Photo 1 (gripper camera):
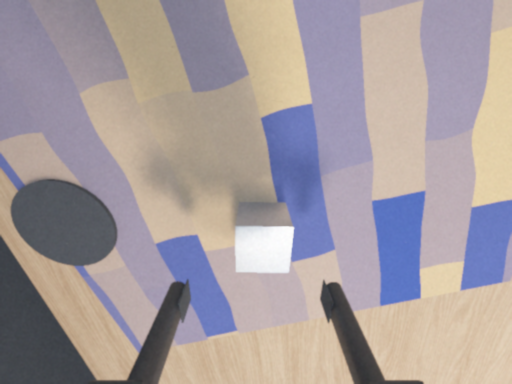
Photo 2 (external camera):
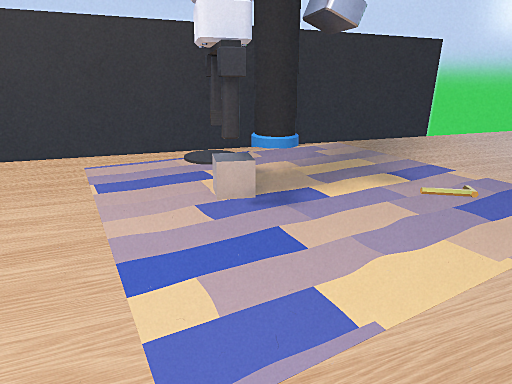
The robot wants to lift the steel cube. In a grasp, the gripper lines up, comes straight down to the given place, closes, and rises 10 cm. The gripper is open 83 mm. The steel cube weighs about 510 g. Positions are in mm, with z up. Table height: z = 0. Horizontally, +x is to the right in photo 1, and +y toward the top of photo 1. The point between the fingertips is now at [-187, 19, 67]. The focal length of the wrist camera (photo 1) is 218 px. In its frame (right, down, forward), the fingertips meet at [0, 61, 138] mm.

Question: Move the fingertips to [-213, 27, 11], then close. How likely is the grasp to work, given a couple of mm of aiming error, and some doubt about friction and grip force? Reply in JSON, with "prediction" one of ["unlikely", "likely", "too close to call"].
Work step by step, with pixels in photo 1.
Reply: Open fingertips: [177, 230] and [274, 230]
Their height above the table: 11 mm
Way in: a finger hits the steel cube at [279, 242].
Answer: {"prediction": "unlikely"}

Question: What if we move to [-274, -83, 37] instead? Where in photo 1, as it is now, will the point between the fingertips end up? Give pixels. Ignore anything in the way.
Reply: [163, 346]

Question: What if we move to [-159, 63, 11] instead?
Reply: [291, 191]

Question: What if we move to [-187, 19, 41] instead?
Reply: [255, 260]

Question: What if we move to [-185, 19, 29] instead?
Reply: [258, 250]

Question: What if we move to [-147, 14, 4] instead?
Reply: [300, 237]

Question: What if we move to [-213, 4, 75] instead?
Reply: [214, 318]
